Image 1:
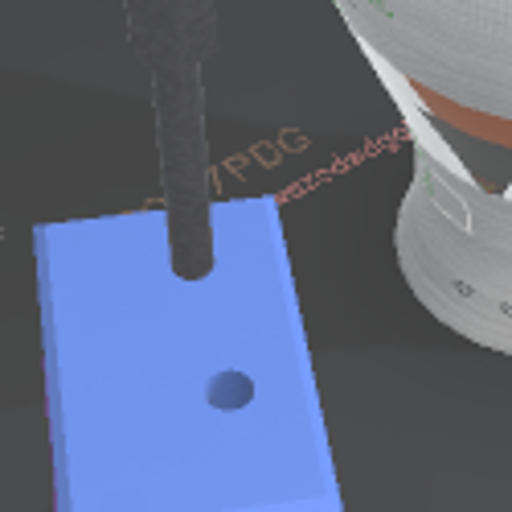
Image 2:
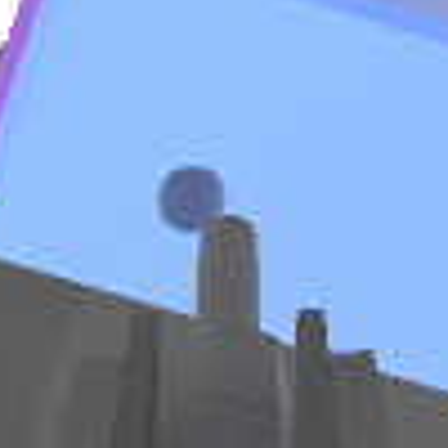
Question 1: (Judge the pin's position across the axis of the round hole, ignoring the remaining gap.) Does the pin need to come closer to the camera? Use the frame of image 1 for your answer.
Yes.
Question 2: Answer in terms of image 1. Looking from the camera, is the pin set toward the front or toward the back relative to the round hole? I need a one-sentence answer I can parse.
It is set toward the back.
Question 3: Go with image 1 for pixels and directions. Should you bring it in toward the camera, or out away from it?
In toward the camera
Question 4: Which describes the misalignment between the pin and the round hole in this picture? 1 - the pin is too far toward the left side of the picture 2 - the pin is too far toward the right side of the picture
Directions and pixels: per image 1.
1
